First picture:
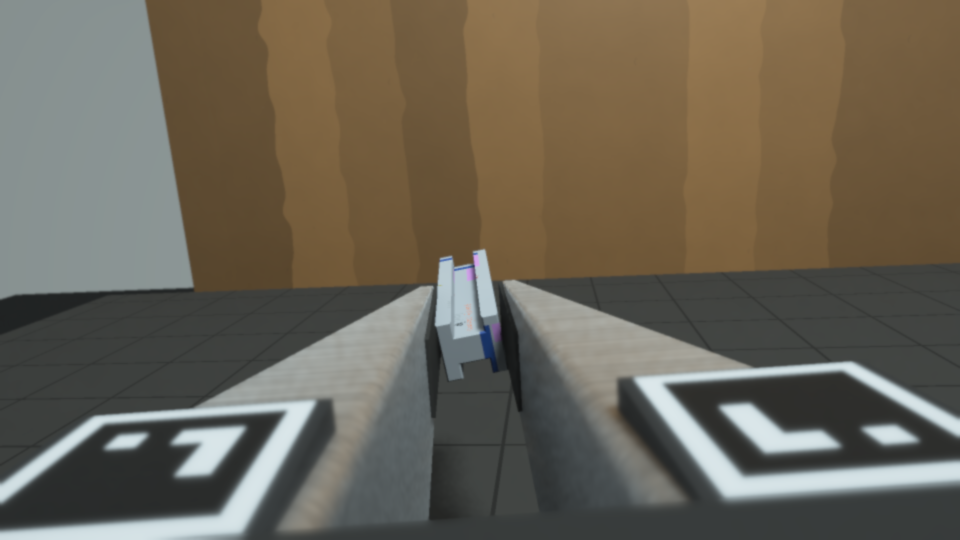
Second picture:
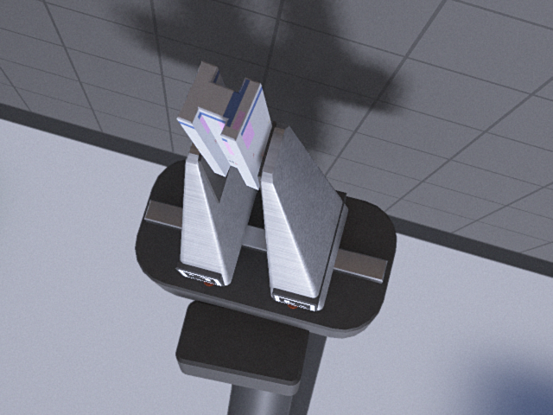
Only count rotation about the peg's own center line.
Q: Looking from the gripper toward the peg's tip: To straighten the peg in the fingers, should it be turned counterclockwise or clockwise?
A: Clockwise
